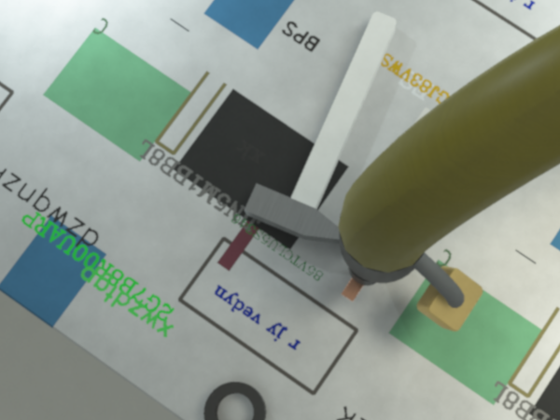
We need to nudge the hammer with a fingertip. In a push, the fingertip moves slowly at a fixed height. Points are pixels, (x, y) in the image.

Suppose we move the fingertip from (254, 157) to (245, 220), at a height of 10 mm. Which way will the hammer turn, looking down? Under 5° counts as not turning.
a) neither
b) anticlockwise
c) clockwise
b
